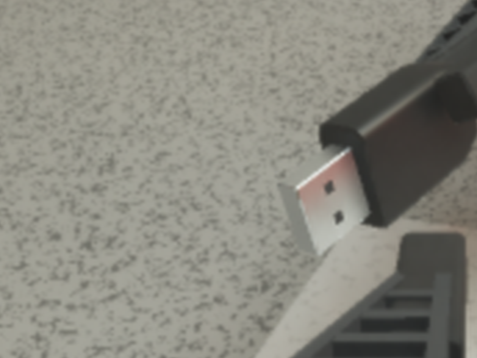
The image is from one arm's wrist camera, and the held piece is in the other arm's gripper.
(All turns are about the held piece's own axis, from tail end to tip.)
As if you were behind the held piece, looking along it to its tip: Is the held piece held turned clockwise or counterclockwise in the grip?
Counterclockwise
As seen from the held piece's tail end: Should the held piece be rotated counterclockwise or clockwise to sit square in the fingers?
Clockwise
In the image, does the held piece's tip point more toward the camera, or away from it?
Toward
